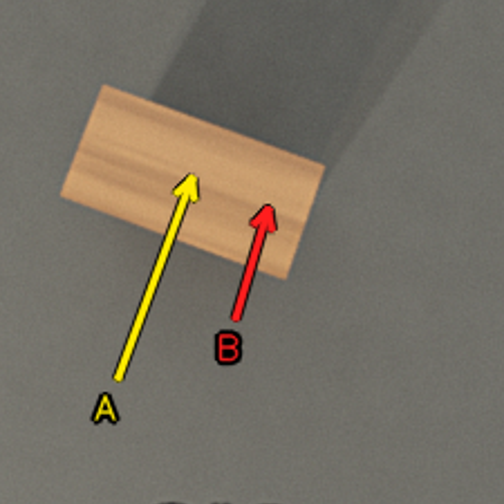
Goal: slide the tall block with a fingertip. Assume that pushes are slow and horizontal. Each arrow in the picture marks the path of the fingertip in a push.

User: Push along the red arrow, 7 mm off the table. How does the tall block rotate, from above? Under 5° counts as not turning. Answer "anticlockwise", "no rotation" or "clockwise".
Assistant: anticlockwise
